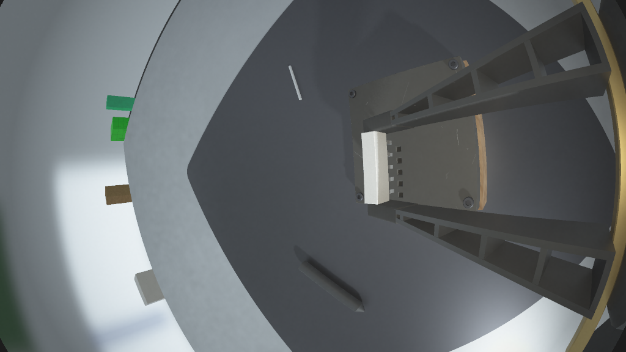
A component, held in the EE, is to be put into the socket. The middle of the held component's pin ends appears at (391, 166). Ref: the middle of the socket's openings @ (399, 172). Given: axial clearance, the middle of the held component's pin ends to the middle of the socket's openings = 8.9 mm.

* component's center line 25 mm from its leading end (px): (371, 167)
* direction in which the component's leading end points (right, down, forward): [0.75, -0.05, 0.66]
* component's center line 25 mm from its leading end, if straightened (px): (370, 168)
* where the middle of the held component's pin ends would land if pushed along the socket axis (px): (397, 166)
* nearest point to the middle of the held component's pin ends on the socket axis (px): (393, 172)

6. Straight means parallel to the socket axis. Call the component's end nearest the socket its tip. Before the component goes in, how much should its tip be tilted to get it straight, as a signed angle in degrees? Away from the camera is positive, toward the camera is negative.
-2.7°

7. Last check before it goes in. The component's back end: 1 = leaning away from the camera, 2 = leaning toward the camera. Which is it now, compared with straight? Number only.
2

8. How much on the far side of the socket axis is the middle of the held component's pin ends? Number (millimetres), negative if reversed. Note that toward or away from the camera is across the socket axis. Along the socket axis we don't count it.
+1.2

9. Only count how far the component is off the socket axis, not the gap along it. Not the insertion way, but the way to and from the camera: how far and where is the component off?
1.2 mm too far from the camera
